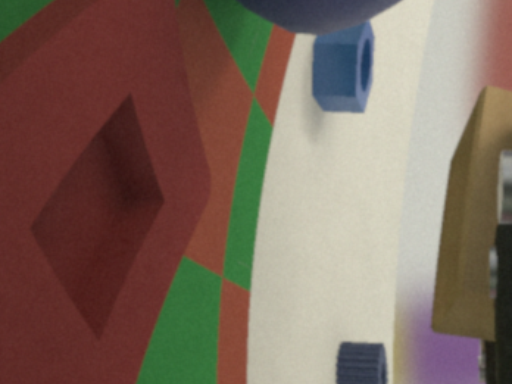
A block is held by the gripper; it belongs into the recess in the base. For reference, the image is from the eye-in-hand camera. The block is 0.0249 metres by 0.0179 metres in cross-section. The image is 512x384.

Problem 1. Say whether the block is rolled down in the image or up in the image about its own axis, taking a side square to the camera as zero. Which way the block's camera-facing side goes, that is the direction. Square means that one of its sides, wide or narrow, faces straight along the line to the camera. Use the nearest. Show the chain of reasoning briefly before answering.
Across its leading end, its midline runs from (442, 309) to (464, 128)
Square to the camera, that would run from (435, 310) to (473, 113)
So it's rolled about 27° up in the image
Final answer: Up
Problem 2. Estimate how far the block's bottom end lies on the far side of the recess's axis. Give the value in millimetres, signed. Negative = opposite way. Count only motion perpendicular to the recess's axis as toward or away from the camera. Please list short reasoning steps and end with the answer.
Leading end at (452, 211), recess at (107, 212)
Gap along the axis ≈ 47.2 mm
Pushed straight in, it lands at (115, 194)
Its miss has a component of 6.7 px farther from the camera
Scale that way ≈ 4.07 px/mm
Offset = 6.7 / 4.07 = 1.6 mm
Final answer: +1.6
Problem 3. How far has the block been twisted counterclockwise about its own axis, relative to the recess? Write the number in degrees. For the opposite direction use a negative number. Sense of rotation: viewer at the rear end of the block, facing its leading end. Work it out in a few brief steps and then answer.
Across its leading end, its midline runs from (442, 309) to (464, 128)
Matched to the recess, that would run from (449, 290) to (455, 151)
So it's rolled about 21° counterclockwise
Final answer: +21
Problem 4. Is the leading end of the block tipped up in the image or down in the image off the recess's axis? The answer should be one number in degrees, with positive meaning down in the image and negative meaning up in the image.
-9
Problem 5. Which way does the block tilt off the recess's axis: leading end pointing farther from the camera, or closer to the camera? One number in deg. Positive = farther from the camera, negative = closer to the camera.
-9
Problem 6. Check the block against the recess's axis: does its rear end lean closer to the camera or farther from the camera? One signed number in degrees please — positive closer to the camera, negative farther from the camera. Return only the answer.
-9
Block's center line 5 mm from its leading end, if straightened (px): (494, 212)
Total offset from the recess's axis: 2.8 mm
